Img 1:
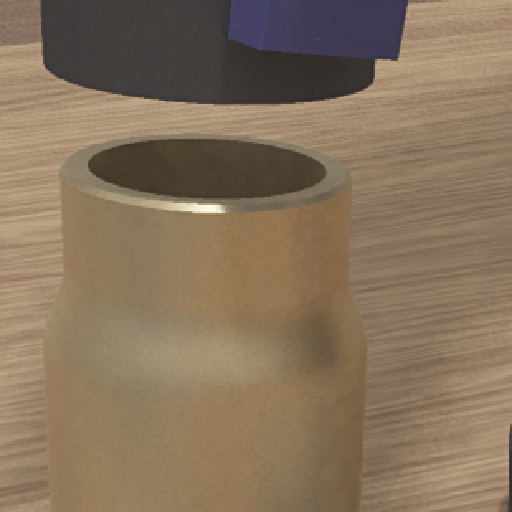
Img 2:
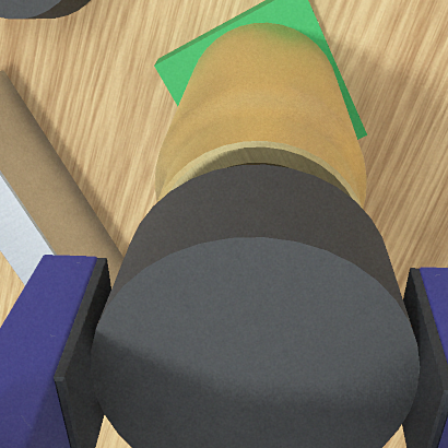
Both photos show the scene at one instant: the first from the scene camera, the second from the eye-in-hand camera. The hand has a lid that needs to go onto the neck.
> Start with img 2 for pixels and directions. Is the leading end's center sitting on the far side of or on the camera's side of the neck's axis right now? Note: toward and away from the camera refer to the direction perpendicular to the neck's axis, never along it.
Far side

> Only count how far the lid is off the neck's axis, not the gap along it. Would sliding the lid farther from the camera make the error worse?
Yes

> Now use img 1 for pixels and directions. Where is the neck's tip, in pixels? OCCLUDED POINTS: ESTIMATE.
(209,166)

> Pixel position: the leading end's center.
(212,69)

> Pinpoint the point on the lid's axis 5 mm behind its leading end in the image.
(212,35)

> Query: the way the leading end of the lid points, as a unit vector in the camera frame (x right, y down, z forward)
[-0.09, 0.92, 0.38]

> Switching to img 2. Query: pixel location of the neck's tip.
(258,246)

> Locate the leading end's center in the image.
(257,288)

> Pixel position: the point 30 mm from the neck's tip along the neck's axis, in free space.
(255,339)

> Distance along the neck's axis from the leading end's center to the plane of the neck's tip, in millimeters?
14.5 mm

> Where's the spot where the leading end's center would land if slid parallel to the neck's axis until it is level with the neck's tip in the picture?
(258,248)

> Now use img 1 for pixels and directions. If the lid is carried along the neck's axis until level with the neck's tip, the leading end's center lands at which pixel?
(212,166)
